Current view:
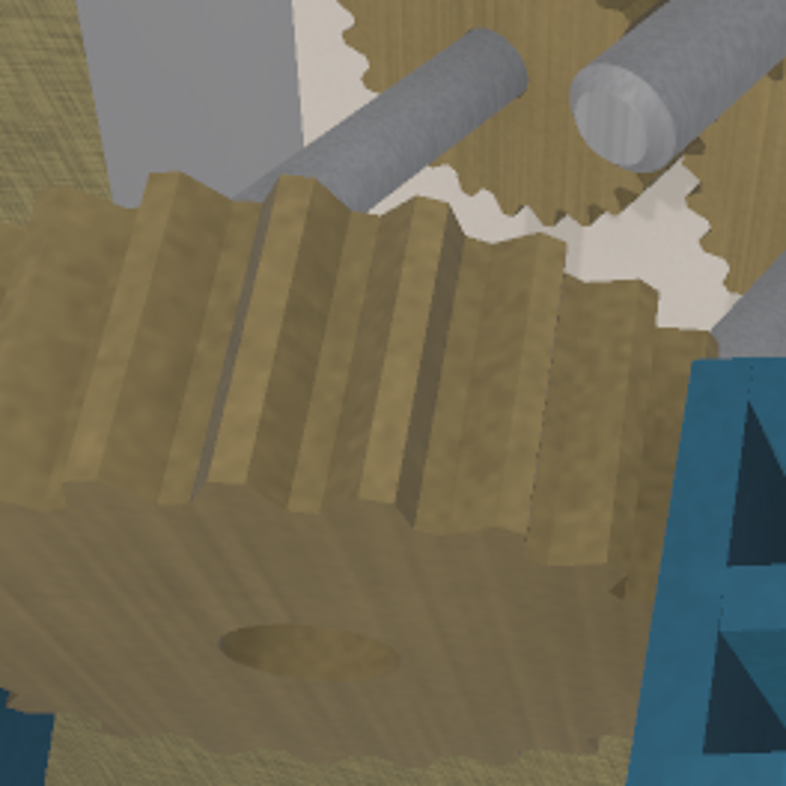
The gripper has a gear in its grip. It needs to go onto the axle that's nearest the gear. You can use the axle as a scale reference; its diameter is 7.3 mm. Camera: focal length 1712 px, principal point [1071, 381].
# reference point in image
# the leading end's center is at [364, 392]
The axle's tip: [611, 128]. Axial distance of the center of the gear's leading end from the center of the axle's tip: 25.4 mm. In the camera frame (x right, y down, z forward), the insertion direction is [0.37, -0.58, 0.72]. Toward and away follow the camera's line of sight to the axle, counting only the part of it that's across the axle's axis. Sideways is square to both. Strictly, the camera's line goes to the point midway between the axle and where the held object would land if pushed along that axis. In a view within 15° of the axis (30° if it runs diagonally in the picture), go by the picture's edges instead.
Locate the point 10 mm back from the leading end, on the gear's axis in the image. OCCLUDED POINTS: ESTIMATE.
[325, 587]

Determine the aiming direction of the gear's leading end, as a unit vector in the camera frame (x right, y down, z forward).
[-0.02, -0.88, 0.47]

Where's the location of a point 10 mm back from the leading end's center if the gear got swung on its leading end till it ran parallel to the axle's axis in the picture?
[211, 526]

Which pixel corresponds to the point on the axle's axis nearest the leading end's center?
[314, 378]

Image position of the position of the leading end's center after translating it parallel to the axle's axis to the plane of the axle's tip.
[653, 137]

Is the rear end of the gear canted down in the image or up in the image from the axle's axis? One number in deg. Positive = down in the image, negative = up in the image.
32

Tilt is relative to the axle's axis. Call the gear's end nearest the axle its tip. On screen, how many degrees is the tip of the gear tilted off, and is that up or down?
32°, up

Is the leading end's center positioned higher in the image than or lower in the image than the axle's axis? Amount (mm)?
Lower, 2.0 mm

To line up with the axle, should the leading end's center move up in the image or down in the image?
Up

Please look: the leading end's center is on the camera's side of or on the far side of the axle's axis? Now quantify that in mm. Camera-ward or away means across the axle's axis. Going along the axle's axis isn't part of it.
Camera's side, 2.2 mm

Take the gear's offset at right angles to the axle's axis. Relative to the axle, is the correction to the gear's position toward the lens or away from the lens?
Away from the lens

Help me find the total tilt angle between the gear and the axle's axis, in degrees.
32°
